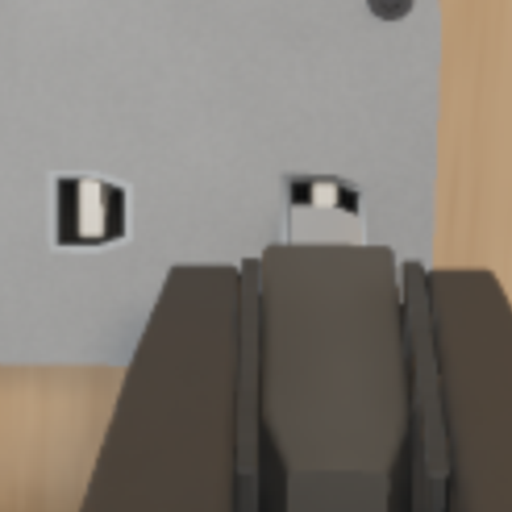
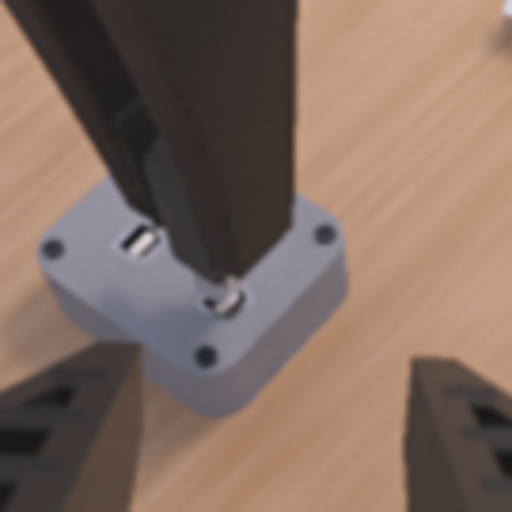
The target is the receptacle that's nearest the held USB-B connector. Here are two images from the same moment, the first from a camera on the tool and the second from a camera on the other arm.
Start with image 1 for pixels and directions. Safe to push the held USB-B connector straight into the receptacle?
Yes. It's lined up and straight, so push it straight in.
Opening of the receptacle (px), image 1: (323, 215)
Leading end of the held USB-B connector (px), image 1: (324, 239)
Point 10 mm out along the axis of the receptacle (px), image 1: (325, 259)
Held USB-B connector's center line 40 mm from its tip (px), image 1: (334, 454)
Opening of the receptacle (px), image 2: (226, 299)
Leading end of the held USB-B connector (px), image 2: (222, 286)
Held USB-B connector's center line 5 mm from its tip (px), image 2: (218, 273)
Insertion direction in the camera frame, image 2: [0.07, 0.51, 0.86]
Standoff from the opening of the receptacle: 5.2 mm
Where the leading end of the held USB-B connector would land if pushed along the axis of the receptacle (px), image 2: (225, 299)
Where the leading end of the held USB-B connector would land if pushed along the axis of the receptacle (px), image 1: (323, 216)

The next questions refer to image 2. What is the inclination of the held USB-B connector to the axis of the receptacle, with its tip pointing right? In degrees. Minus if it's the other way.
0

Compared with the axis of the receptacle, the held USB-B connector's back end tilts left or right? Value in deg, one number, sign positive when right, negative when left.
0
